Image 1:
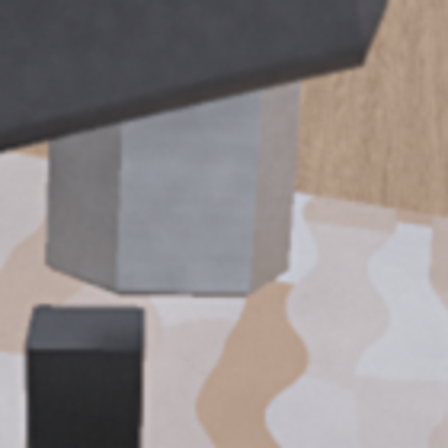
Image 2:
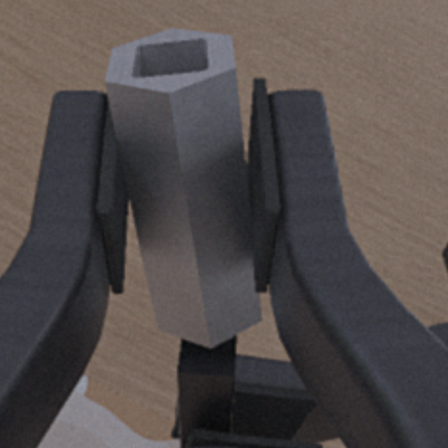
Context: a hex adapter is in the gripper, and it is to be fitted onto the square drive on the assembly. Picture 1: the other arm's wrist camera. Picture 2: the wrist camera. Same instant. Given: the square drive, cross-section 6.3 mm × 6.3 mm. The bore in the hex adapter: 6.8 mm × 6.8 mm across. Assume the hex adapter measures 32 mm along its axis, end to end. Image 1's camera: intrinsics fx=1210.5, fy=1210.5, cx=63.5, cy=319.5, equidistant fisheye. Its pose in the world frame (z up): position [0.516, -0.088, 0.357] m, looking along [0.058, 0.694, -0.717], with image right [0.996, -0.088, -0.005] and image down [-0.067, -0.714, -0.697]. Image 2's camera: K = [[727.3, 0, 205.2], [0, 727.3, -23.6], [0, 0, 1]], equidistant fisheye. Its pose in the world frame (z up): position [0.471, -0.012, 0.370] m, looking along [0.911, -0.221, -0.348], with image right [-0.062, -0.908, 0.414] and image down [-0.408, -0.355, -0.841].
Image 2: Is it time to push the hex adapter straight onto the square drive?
Not yet. Tilt the hex adapter's rear end 7° right, pivoting on its leading end. Roll it 6° clockwise, as seen from its rear end. Move the hex adapter 4.4 mm closer to the camera. Then slide it straight on.
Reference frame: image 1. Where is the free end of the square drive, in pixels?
(86, 326)
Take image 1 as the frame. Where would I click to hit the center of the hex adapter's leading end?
(168, 272)
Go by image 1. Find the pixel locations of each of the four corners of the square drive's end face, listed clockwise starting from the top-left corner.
(33, 304), (145, 306), (145, 350), (23, 348)
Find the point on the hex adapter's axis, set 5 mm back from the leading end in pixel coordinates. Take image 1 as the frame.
(172, 179)
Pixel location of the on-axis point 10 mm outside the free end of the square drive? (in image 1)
(86, 146)
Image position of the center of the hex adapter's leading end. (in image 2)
(209, 307)
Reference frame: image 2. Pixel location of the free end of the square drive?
(207, 353)
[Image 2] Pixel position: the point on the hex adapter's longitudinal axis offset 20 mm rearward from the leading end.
(187, 166)
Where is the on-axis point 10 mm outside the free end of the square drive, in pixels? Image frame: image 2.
(208, 294)
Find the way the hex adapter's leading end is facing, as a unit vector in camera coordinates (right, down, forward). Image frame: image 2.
[0.11, 0.93, 0.34]
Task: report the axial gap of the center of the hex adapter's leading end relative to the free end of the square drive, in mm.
3.1
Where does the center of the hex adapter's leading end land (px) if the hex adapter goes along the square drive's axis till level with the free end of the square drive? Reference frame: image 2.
(209, 324)
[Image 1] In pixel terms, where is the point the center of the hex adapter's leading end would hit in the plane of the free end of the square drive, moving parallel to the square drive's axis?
(166, 326)
